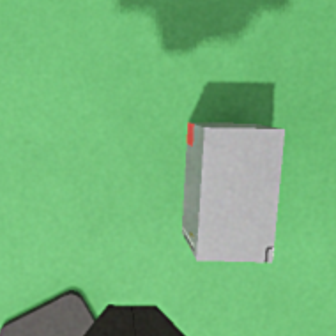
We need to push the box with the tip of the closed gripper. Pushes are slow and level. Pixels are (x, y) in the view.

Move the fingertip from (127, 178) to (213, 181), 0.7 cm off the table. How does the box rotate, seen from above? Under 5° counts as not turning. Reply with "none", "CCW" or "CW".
none
